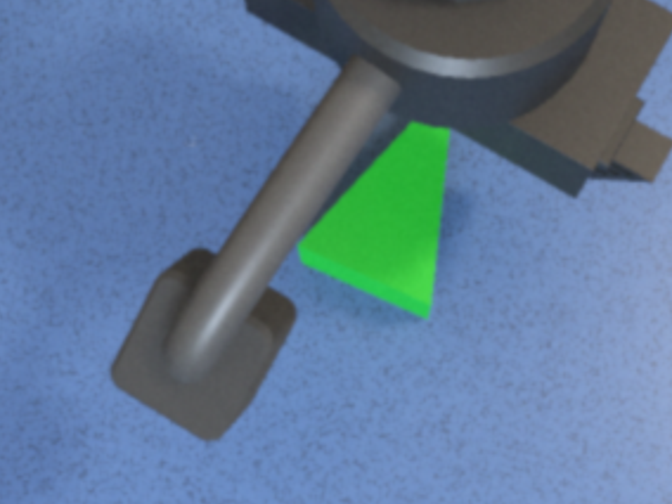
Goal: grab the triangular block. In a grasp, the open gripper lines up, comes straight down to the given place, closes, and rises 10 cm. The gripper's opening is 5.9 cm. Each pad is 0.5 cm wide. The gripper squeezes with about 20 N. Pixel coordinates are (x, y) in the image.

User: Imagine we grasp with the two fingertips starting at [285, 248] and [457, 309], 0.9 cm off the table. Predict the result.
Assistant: It's held firmly, and lifts cleanly.
